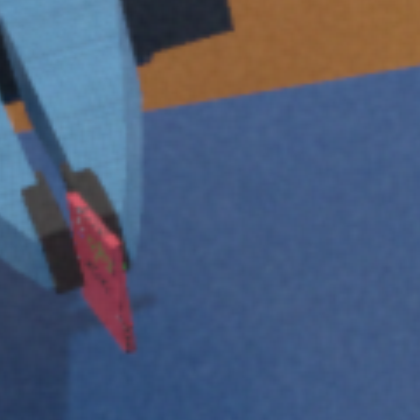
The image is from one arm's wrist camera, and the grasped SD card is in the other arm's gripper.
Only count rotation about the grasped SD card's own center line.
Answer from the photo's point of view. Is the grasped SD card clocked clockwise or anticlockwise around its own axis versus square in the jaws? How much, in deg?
7° clockwise
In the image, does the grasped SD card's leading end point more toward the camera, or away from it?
toward
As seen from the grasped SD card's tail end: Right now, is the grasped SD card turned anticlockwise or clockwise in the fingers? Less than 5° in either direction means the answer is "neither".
anticlockwise
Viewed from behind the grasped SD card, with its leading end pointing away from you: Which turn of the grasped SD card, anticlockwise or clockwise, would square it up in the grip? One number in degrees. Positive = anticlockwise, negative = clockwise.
-7
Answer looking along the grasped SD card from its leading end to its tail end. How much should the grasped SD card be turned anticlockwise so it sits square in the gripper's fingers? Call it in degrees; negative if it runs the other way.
7
